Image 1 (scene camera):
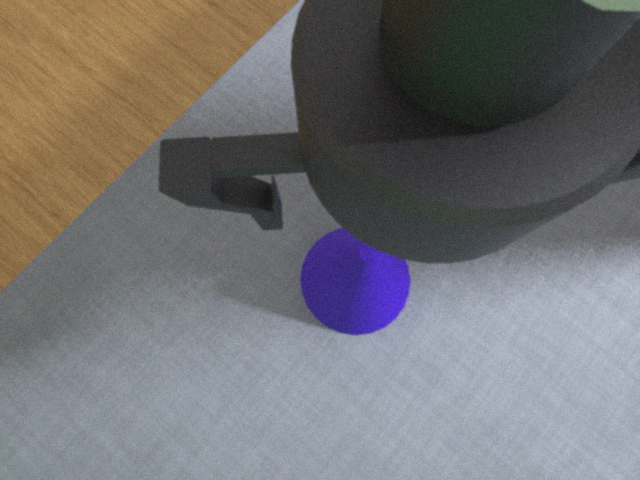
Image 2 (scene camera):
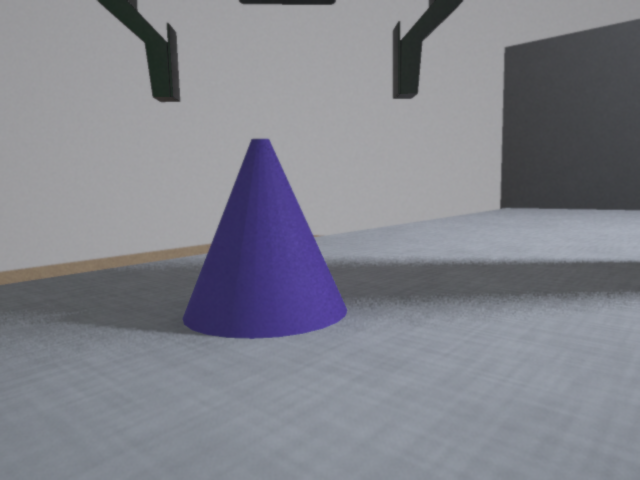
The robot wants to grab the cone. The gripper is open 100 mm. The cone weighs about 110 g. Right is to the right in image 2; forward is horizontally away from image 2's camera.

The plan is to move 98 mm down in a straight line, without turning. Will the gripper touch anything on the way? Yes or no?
Yes
